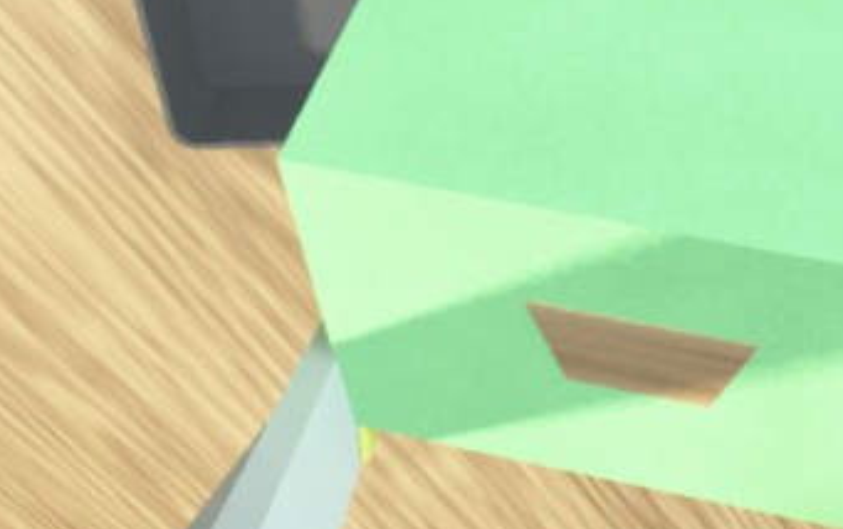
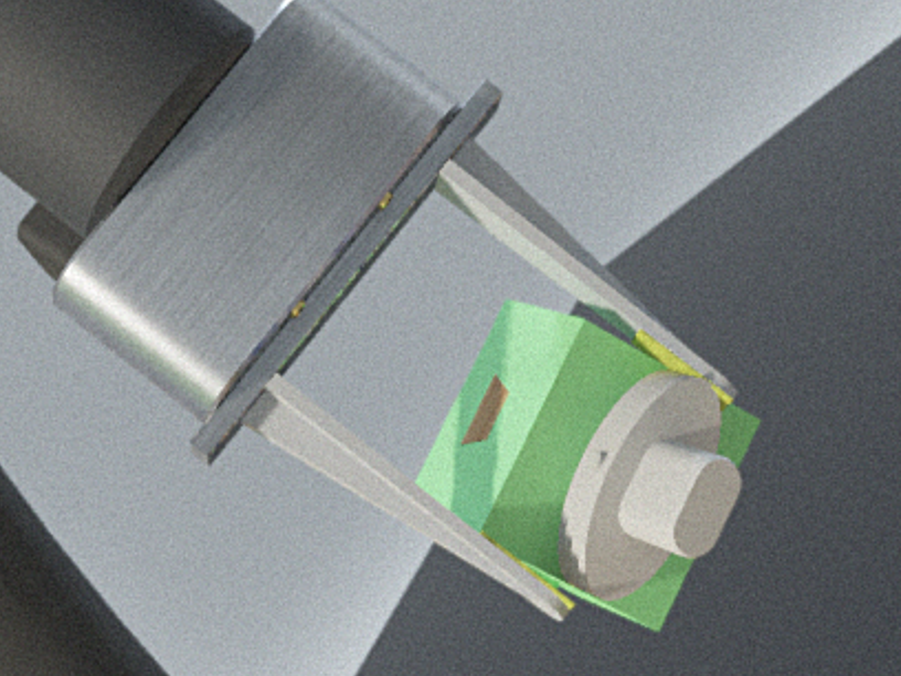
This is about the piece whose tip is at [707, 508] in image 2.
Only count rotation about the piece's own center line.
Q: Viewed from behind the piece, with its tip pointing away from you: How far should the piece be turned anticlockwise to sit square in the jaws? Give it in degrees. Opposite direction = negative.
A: 14
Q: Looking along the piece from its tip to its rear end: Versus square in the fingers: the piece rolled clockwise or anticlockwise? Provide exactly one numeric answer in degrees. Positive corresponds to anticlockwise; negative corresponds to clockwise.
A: 14
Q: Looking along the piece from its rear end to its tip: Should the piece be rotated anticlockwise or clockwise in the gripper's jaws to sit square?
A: Anticlockwise
